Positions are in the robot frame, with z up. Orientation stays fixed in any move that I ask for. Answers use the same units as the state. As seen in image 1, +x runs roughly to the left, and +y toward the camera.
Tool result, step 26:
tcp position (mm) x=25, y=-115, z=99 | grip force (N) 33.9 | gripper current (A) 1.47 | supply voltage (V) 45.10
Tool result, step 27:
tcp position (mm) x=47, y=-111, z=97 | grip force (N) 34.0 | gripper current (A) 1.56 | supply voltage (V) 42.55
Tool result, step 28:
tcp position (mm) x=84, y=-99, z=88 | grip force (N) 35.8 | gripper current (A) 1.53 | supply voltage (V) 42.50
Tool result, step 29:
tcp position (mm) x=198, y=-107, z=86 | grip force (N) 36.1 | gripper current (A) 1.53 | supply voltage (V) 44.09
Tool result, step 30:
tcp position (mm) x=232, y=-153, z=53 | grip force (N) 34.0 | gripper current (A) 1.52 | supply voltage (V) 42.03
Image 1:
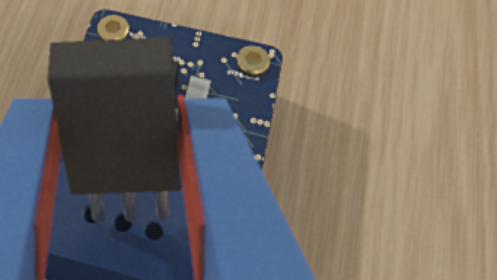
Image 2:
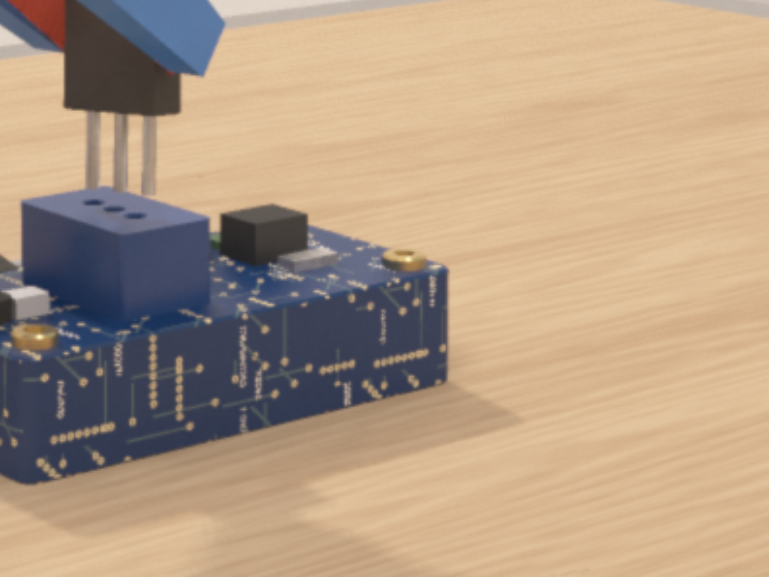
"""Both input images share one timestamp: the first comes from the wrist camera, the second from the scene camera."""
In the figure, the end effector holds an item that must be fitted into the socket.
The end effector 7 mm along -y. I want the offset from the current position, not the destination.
x=0, y=-7, z=0
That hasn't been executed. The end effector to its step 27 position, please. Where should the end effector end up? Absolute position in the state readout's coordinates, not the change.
x=47, y=-111, z=97
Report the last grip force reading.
34.0 N
